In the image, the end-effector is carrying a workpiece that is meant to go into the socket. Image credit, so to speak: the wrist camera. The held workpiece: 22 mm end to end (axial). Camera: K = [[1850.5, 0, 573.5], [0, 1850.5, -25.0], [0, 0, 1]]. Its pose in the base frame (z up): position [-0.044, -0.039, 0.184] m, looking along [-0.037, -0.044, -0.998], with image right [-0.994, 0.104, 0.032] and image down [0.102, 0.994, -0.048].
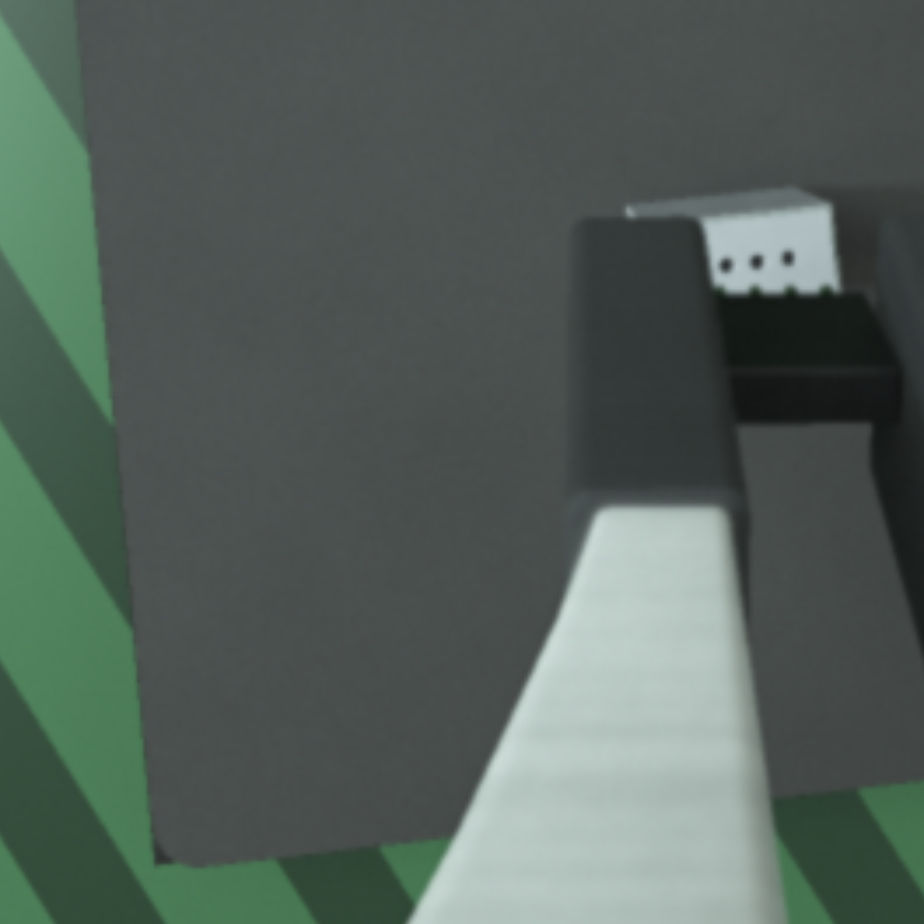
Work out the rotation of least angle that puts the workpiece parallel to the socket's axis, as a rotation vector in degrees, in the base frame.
[9, -3, 0]
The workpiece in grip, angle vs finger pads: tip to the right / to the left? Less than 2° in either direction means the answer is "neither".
neither
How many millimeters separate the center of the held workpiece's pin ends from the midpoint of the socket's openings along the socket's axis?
Unclear from nearly end-on: roughly 12 to 29 mm. A side view would settle it.
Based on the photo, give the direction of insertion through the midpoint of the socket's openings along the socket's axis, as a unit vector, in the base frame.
[0.00, 0.00, -1.00]
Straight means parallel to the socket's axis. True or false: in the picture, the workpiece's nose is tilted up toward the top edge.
True
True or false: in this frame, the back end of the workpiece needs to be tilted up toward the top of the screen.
True
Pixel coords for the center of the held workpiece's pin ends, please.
(772, 291)
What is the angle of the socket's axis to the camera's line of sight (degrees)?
9
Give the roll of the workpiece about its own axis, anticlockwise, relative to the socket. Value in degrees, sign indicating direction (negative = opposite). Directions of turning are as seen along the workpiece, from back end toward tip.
-5
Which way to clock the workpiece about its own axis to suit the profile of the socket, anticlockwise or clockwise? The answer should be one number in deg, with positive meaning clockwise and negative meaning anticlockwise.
-5
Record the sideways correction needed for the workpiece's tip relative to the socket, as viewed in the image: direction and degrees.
Left, 2°
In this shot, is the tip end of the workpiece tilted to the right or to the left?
It's tilted to the right.
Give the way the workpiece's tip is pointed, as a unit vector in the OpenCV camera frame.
[0.01, -0.12, 0.99]
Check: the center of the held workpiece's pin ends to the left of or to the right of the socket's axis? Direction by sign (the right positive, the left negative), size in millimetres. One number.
0
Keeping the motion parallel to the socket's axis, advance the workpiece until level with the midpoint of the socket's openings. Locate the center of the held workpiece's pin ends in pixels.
(742, 264)
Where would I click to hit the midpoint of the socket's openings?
(742, 263)
